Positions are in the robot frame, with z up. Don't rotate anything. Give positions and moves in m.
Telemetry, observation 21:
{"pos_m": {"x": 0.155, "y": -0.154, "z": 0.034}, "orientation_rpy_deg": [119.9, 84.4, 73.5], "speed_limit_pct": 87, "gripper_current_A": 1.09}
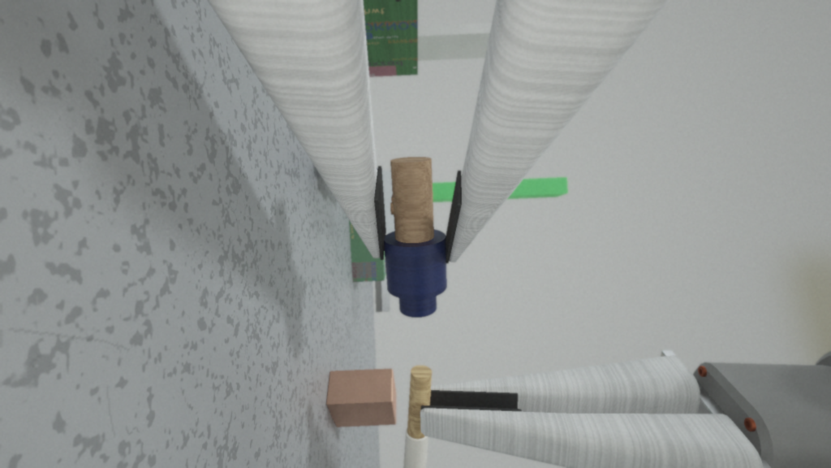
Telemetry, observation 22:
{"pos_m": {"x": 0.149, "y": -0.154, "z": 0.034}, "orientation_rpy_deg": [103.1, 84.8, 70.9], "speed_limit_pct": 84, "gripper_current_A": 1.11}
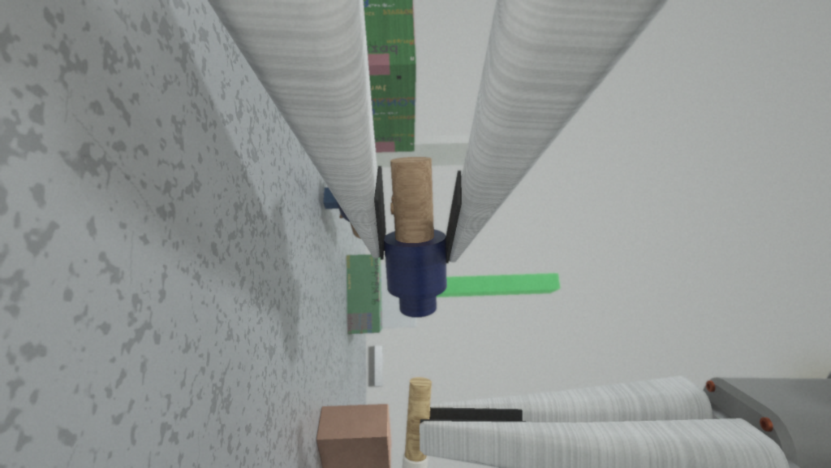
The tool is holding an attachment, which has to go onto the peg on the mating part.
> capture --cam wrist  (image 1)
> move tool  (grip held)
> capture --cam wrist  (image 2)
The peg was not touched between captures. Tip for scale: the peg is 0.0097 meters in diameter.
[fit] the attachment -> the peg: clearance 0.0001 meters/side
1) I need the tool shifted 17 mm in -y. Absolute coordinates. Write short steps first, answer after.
Now at {"x": 0.149, "y": -0.154, "z": 0.034}
Move by {"x": 0.000, "y": -0.017, "z": 0.000}
x: 0.149 + 0.000 = 0.149
y: -0.154 - 0.017 = -0.171
z: 0.034 + 0.000 = 0.034
Answer: {"x": 0.149, "y": -0.171, "z": 0.034}
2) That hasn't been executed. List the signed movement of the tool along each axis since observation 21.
{"x": -0.006, "y": 0.000, "z": 0.000}
